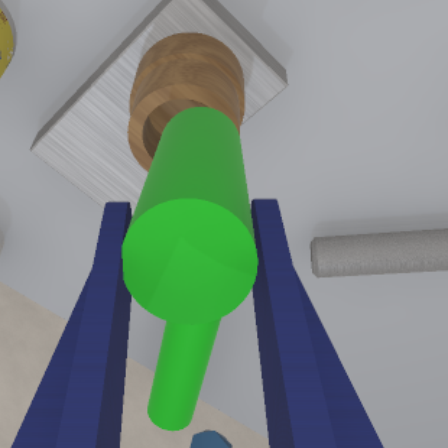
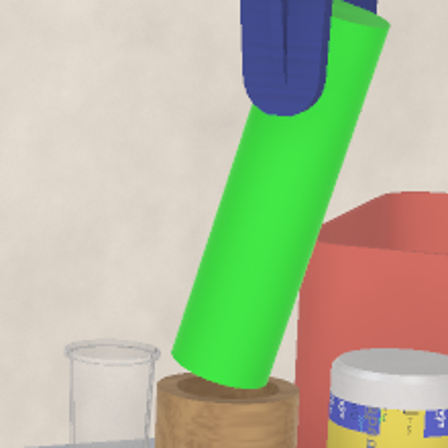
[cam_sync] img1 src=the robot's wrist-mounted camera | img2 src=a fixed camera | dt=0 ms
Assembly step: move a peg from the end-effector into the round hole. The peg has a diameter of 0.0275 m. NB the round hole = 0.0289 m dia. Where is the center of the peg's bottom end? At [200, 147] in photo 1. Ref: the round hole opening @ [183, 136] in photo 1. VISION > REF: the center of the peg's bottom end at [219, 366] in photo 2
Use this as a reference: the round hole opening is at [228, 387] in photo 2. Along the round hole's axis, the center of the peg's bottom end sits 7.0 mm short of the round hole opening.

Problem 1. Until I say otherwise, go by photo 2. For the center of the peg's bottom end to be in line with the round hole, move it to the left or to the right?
Right
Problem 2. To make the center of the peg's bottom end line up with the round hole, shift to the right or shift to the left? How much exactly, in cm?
0.26 cm right
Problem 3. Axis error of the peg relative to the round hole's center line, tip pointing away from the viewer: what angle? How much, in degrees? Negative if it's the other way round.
8
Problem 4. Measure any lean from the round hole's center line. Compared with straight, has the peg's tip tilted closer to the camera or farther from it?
Farther from the camera.
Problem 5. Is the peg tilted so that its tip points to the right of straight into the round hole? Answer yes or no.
no
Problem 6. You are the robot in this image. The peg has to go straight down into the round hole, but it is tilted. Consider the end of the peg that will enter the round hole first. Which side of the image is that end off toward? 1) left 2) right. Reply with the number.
1
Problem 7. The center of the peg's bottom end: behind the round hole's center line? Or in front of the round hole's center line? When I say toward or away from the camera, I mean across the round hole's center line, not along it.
In front
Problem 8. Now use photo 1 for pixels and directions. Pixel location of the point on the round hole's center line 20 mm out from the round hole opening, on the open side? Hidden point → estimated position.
[179, 166]
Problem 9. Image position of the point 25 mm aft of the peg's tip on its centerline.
[198, 165]
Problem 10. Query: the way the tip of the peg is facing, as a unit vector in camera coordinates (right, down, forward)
[0.11, -0.36, 0.92]
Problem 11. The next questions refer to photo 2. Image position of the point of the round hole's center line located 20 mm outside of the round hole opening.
[231, 315]
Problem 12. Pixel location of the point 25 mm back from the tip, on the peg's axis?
[247, 282]
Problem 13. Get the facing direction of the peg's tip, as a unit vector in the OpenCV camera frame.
[-0.28, 0.90, 0.34]
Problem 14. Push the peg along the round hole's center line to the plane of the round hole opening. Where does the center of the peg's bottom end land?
[218, 391]
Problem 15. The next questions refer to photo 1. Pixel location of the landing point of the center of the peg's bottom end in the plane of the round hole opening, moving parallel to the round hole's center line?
[200, 137]
